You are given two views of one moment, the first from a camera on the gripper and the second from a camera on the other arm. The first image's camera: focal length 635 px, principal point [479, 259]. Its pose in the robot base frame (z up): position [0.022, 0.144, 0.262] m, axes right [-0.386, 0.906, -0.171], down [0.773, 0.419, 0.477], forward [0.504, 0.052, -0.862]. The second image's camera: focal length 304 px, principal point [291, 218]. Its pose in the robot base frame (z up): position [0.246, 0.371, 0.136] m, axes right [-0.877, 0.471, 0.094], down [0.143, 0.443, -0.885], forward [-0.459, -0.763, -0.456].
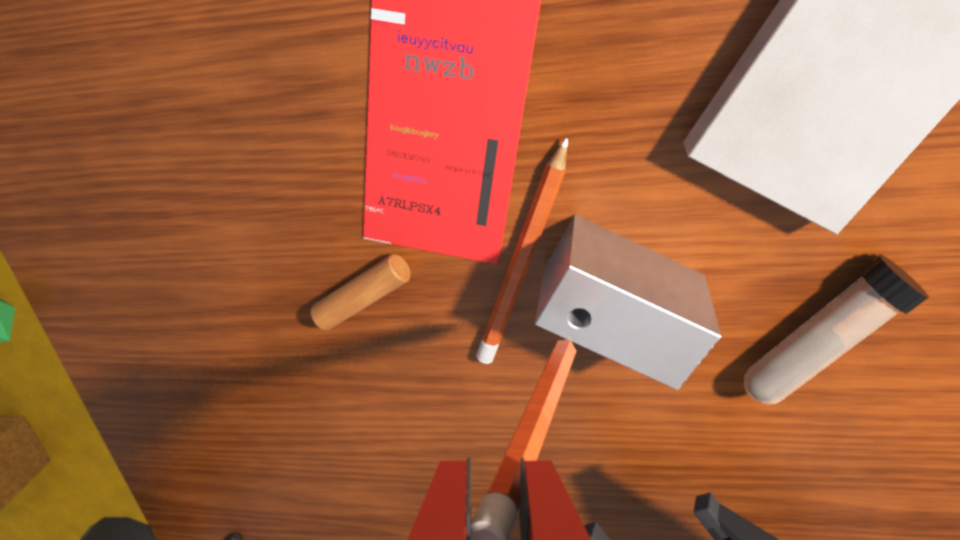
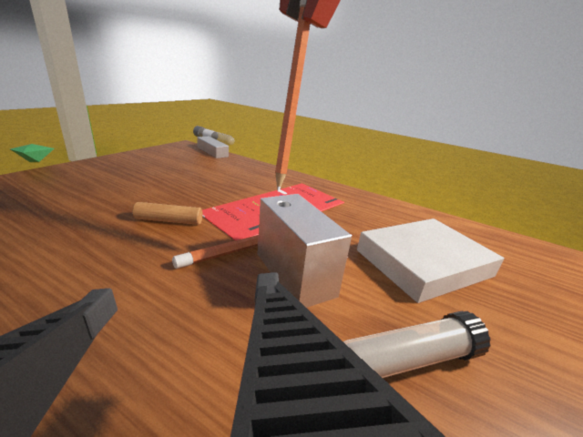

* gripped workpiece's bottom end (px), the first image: [569, 338]
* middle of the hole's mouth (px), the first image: [579, 318]
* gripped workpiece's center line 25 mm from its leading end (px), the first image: [559, 363]
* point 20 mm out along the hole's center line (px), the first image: [577, 348]
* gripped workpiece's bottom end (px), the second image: [277, 191]
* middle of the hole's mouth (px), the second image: [284, 204]
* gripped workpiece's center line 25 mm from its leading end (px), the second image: [283, 154]
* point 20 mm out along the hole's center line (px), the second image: [286, 176]
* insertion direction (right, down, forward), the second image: [-0.09, 0.89, 0.46]
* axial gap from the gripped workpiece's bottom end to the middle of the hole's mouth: 9 mm
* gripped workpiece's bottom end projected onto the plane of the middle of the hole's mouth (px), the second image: [276, 203]
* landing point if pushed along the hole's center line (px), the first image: [570, 325]
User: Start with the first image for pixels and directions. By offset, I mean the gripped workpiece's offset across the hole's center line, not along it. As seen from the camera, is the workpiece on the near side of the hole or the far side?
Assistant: far
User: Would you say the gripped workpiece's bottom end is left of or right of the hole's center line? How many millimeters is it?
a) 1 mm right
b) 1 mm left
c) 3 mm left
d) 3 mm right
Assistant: c
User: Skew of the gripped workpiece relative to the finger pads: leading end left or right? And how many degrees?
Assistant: 16° right
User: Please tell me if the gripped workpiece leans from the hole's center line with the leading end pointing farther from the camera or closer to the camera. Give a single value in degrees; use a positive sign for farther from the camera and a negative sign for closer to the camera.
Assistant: +15
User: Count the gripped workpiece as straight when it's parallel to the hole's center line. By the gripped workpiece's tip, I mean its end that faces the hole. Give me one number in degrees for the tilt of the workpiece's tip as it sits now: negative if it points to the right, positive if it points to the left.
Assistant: -6°
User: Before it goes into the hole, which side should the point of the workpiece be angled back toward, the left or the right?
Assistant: It should be angled back toward the left.
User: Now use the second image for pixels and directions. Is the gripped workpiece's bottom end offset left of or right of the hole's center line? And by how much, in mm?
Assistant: 5 mm left
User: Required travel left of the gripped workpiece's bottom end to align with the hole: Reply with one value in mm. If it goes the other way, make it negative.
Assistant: -5
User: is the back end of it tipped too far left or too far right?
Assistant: right
